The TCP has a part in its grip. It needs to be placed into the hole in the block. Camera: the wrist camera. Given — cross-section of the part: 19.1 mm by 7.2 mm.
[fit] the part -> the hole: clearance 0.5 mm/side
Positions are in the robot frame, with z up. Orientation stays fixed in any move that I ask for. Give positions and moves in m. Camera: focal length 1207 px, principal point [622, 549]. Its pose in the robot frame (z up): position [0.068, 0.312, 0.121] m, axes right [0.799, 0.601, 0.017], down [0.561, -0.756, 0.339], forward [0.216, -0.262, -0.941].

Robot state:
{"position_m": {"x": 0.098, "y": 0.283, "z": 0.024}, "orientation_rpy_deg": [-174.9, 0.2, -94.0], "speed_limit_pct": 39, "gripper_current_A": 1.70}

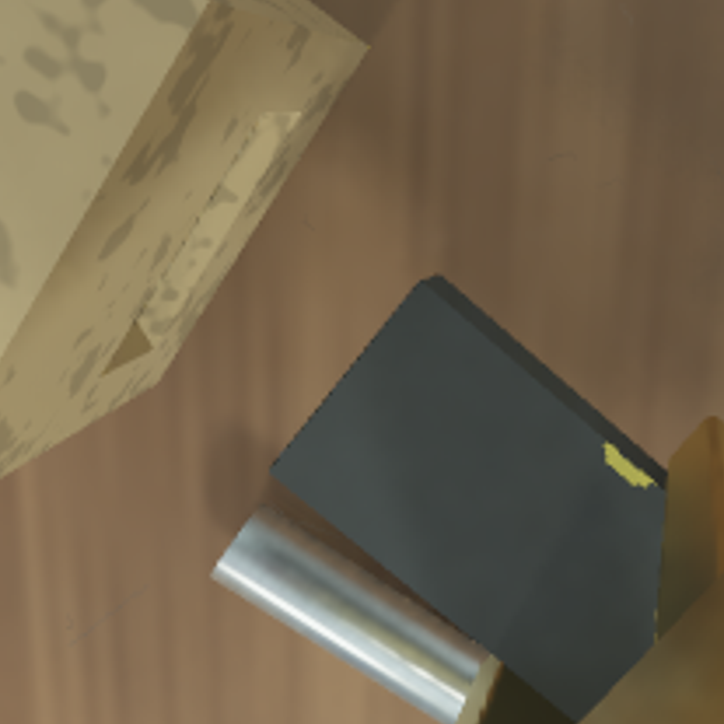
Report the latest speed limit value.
39%

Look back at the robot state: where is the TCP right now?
{"x": 0.098, "y": 0.283, "z": 0.024}
